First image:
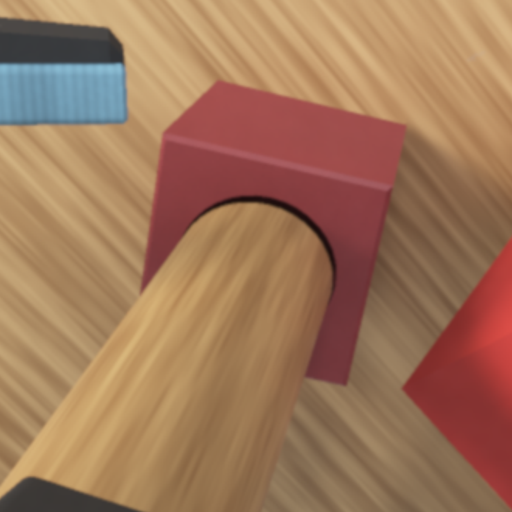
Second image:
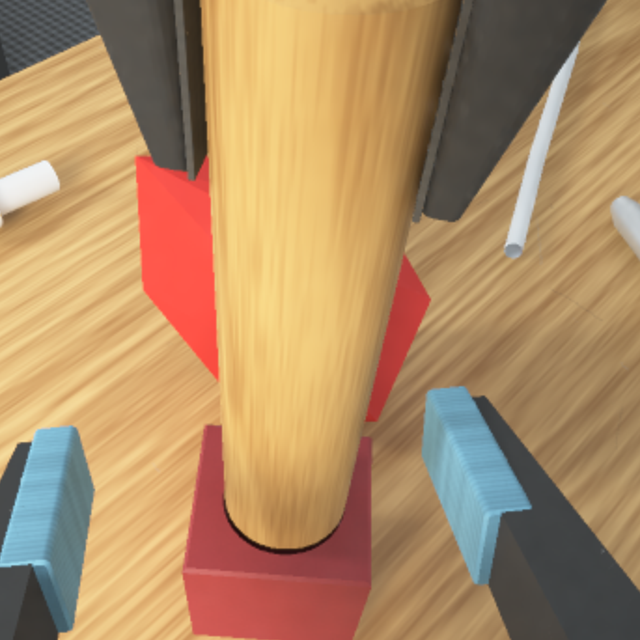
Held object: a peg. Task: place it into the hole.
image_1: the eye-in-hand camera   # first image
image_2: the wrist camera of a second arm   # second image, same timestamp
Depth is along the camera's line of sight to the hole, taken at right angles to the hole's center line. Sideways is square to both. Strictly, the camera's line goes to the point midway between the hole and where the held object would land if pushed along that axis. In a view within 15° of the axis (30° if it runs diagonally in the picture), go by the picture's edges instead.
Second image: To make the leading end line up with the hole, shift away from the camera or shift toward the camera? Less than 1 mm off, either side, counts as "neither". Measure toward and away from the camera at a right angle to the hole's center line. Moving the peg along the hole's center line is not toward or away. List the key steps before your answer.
The second image: leading end at [285, 499], hole at [284, 499]
The first image: leading end at [256, 270], hole at [257, 269]
Let g be the gap along the axis, d the offset away from the second image's camera, and s the offset to the right in the second image
s ≈ 0.2 mm
In the second image it looks 0.0 mm out along the axis: 0.5 g + 0.86 d = 0.0
In the first image it looks 0.3 mm out along the axis: 0.45 g - 0.21 d + 0.87 s = 0.3
Solving: g = 0.2 mm, d = -0.1 mm
Answer: neither
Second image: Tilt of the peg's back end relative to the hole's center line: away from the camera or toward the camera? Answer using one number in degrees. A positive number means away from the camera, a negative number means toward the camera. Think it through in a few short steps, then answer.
Leading end at [285, 499]
50 mm back along its center line: [299, 344]
If it were straight, that would be at [298, 343]
The difference has a component of 0.8 px toward the camera
At about 4.65 px/mm, that's 0.8 / 4.65 = 0.2 mm
Its back end leans asin(0.2 / 50) = 0° that way
Answer: 0
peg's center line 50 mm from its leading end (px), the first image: [170, 440]
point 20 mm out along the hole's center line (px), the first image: [230, 324]
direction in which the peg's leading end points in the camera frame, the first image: [-0.01, -0.36, 0.93]
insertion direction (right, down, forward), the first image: [-0.02, -0.36, 0.93]
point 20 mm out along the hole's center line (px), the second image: [288, 448]
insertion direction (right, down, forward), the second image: [-0.05, 0.53, 0.85]
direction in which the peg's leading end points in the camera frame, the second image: [-0.05, 0.52, 0.85]
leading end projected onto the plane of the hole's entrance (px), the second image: [285, 499]
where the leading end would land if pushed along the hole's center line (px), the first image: [256, 270]
